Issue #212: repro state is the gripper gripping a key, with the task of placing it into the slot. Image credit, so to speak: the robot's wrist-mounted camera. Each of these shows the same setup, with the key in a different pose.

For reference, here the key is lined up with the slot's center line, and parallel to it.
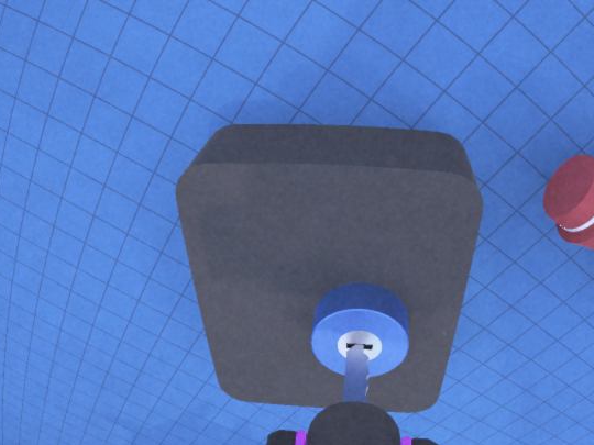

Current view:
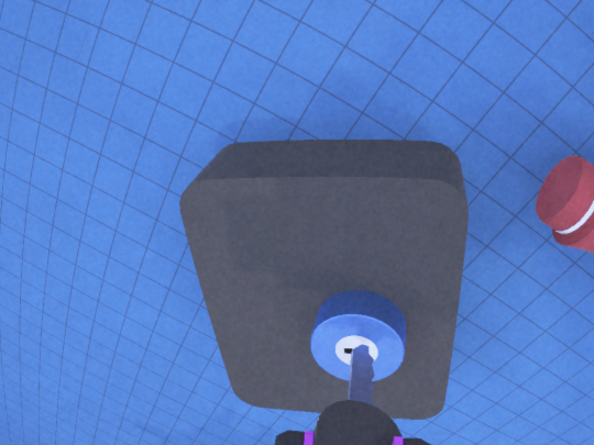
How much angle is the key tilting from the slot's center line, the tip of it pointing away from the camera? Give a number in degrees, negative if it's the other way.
-1
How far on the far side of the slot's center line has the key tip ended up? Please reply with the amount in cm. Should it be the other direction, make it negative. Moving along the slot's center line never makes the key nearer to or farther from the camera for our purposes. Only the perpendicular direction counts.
-0.47
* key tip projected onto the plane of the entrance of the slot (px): (365, 341)
